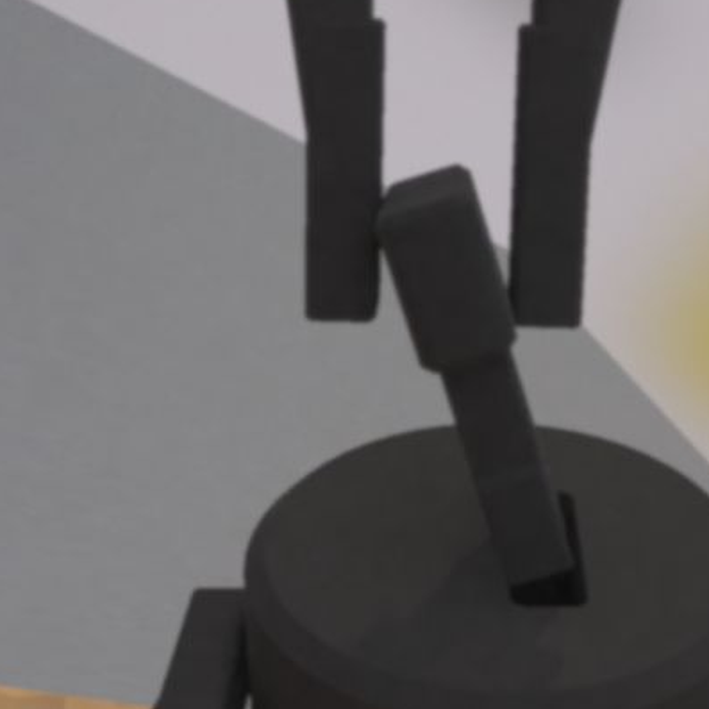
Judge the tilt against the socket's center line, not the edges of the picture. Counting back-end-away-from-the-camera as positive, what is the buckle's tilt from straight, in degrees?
9 degrees

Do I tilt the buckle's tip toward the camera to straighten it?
No.

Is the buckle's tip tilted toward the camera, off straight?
Yes.

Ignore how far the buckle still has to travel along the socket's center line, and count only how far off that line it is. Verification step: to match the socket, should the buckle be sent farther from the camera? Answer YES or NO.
YES

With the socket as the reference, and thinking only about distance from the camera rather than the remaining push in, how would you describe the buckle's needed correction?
Further from the camera

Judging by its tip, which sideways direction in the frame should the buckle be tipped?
Left

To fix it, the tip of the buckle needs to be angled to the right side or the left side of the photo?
It needs to be angled to the left side.

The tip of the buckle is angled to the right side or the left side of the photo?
It is angled to the right side.

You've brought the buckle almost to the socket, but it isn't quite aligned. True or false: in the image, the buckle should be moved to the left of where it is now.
False

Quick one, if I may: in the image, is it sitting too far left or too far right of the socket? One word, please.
left

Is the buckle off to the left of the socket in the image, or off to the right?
It's off to the left.

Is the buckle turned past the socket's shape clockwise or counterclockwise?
counterclockwise

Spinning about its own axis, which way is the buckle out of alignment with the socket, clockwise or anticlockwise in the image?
It's out anticlockwise.

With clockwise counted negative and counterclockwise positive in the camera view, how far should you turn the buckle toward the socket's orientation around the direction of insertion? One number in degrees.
-2°
